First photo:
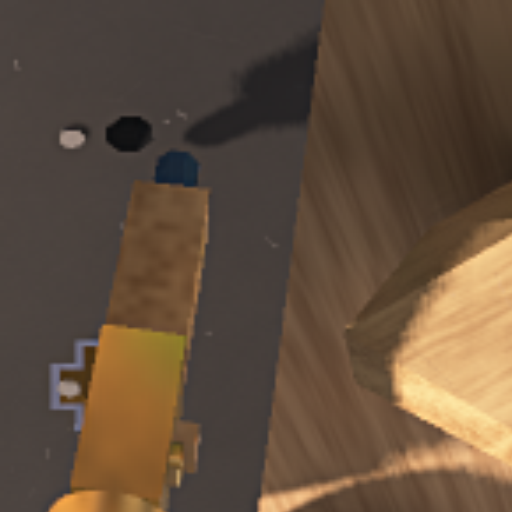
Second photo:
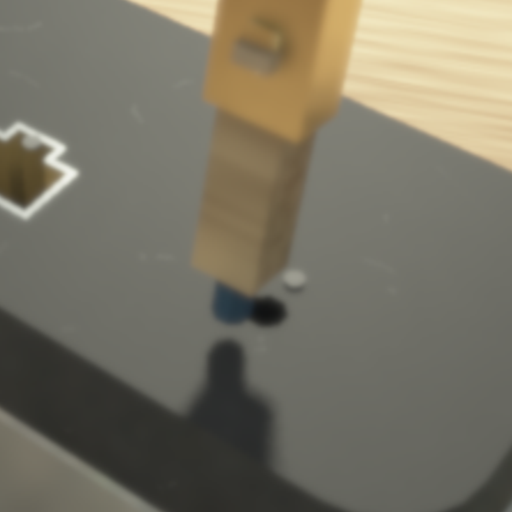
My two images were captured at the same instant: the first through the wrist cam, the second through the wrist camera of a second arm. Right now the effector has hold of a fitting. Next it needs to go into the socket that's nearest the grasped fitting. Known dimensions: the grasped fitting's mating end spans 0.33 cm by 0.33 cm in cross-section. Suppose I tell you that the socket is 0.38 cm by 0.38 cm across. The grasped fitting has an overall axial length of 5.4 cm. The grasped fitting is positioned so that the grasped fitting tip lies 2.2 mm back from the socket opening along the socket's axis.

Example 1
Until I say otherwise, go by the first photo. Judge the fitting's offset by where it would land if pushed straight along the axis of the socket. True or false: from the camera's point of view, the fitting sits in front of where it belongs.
False

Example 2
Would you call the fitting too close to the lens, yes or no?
No

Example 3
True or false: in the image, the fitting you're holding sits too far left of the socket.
False

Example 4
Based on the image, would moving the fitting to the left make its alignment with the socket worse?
No

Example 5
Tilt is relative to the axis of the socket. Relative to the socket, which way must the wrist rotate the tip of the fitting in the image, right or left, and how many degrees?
Left, 12 degrees

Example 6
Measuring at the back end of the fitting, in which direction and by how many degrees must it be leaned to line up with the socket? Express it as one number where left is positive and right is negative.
-12°

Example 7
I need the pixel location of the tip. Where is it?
[178, 165]

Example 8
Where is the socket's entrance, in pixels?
[129, 134]

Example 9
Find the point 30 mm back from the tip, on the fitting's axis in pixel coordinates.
[125, 465]

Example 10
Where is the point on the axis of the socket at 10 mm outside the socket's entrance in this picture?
[138, 222]

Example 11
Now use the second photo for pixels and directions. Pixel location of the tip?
[230, 313]

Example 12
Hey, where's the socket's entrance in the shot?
[266, 311]

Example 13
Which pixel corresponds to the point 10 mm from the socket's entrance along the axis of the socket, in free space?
[273, 235]

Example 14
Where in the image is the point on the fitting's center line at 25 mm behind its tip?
[276, 69]

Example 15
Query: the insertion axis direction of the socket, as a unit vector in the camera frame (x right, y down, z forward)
[0.04, 0.67, 0.74]

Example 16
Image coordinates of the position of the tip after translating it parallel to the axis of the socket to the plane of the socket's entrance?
[229, 329]

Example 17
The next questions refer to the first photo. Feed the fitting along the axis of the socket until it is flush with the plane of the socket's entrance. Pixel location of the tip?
[176, 146]

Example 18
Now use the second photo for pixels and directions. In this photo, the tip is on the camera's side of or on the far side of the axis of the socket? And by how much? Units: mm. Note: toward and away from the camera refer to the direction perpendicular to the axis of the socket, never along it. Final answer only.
camera's side, 3 mm

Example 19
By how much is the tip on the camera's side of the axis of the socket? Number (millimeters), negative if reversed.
+3
